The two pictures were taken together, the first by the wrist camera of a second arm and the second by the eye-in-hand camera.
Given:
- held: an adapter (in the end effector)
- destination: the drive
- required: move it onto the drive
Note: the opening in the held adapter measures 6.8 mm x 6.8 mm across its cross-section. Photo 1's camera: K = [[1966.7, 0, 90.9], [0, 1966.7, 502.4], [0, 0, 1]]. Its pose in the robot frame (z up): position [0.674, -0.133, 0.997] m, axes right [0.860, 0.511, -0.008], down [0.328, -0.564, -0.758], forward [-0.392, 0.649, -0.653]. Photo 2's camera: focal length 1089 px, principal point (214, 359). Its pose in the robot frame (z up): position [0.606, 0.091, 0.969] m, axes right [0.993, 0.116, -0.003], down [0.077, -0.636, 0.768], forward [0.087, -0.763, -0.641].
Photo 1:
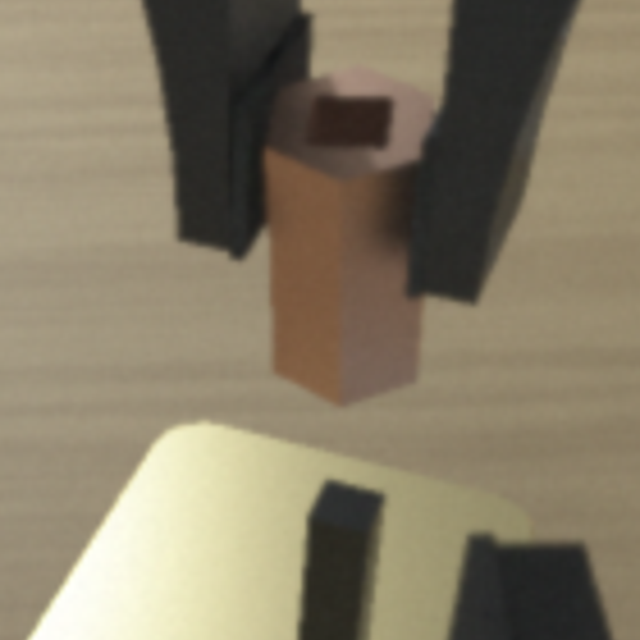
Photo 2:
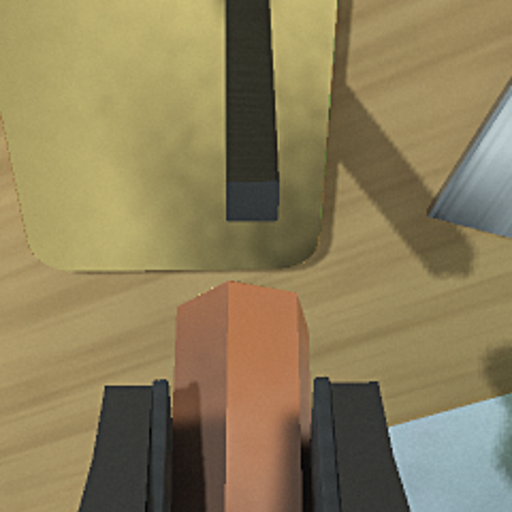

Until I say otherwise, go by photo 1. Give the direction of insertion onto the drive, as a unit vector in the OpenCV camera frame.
[0.01, 0.76, 0.65]

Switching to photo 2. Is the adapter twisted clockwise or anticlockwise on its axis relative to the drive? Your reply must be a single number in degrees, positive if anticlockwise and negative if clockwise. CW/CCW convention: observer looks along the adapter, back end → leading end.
12.2

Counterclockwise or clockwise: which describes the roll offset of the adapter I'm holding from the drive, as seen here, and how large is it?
Counterclockwise, 12.2°.

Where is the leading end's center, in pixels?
(243, 316)

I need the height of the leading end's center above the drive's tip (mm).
18.3 mm

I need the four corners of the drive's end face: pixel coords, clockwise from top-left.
(225, 182), (279, 181), (278, 221), (226, 222)

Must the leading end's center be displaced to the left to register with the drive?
no

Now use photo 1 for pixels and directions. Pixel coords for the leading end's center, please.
(348, 350)

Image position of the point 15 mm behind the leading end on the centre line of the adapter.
(349, 227)

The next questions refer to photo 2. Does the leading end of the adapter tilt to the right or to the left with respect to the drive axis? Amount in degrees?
right, 1.3 degrees

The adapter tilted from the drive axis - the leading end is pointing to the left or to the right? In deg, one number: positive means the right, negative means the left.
1.3

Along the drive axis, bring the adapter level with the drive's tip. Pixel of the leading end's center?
(241, 202)

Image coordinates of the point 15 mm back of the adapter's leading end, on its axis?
(243, 441)

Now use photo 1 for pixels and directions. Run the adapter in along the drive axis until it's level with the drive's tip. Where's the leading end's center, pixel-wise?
(334, 501)

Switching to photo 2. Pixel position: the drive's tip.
(252, 202)

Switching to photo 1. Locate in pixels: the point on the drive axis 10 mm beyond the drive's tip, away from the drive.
(355, 424)

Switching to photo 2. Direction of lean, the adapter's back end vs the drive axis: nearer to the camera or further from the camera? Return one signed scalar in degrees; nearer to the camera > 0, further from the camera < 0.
-10.1

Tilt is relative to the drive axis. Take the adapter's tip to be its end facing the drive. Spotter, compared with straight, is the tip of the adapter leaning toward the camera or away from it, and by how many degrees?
Toward the camera, 10.1°

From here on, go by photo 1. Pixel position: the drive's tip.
(346, 504)

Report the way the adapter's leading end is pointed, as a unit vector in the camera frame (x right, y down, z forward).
[0.09, 0.64, 0.76]

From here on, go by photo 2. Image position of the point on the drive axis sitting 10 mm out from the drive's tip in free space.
(254, 261)

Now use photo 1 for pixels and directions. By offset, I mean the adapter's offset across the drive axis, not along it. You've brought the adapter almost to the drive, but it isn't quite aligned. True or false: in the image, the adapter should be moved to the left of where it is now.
False
